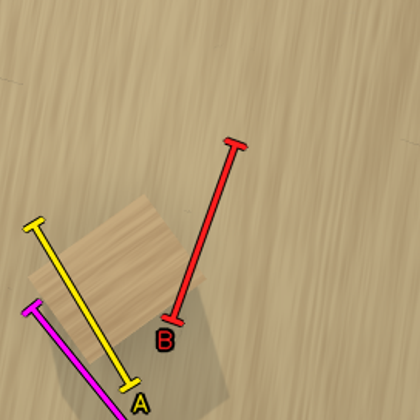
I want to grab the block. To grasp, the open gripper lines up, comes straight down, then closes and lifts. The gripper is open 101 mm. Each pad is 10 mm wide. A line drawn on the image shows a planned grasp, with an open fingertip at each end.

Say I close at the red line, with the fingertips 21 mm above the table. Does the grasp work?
No
